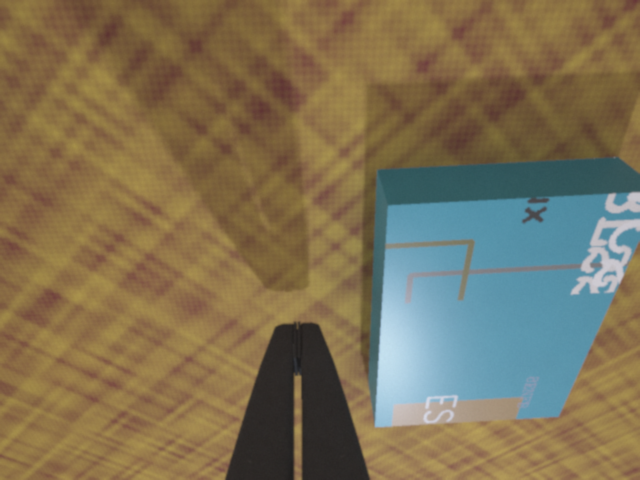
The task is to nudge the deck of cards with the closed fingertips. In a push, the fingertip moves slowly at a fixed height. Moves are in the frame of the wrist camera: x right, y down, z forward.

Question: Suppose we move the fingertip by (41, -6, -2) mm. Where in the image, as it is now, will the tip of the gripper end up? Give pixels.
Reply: (430, 312)

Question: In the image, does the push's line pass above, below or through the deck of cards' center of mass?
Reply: Through it

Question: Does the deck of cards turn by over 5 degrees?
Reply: No

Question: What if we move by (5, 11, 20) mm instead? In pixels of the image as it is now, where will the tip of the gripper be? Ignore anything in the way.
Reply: (313, 349)

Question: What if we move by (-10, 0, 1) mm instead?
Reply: (266, 329)
